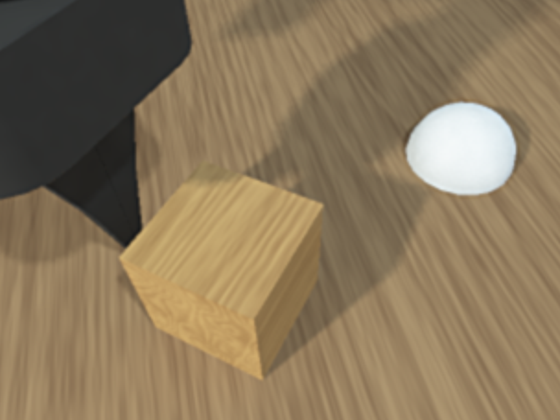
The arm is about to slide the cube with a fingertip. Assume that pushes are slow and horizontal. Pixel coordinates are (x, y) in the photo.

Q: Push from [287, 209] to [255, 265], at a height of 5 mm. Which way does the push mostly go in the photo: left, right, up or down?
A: down

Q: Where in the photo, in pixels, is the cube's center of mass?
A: [232, 270]

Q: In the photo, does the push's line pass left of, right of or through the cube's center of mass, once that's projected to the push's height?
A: Through it

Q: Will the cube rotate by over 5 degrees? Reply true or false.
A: false
